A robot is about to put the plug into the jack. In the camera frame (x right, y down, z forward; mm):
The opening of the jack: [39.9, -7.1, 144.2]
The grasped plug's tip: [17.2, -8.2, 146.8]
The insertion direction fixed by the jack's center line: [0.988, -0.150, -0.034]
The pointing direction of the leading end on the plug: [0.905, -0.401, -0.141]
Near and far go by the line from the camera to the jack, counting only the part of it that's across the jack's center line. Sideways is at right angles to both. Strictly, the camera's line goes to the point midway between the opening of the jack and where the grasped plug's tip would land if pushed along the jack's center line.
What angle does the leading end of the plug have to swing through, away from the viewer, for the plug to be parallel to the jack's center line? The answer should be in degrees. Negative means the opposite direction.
6

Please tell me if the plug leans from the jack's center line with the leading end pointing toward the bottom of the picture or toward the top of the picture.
up

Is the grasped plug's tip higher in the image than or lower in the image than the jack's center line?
higher

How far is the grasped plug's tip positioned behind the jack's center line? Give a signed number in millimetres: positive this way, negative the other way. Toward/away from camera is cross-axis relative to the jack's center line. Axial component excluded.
2.0
